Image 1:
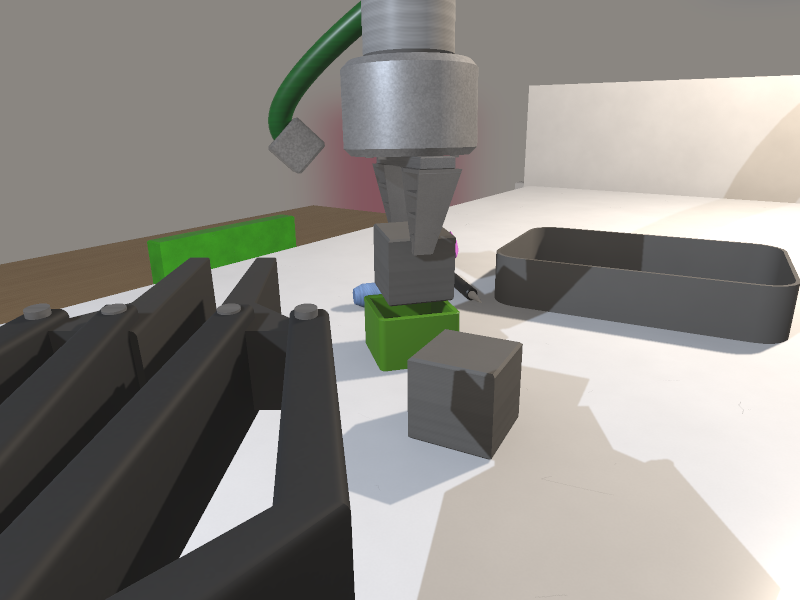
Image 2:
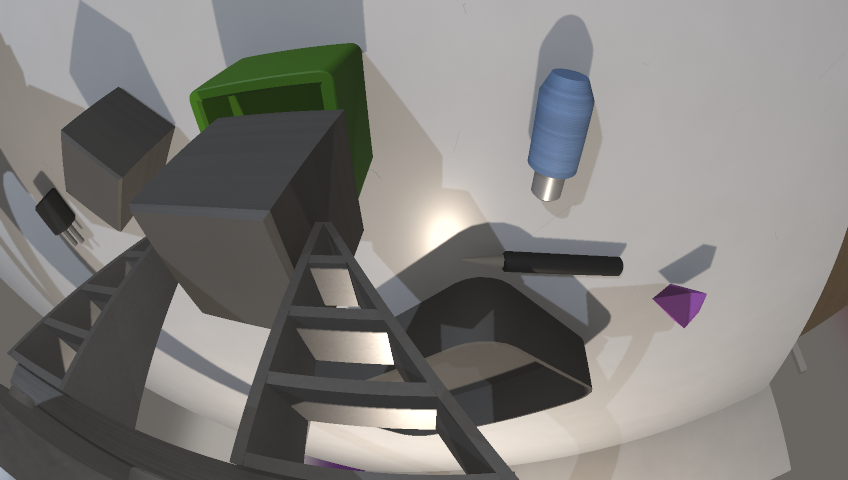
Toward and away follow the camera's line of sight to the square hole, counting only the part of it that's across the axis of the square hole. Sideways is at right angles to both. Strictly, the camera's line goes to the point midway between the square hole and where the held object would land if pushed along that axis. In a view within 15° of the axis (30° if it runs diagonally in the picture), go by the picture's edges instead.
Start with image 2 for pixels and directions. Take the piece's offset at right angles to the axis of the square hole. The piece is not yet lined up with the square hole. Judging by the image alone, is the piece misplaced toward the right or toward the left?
Toward the right
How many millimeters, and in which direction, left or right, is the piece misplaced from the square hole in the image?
9 mm, right
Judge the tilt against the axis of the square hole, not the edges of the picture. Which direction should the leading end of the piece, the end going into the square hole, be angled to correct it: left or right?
left
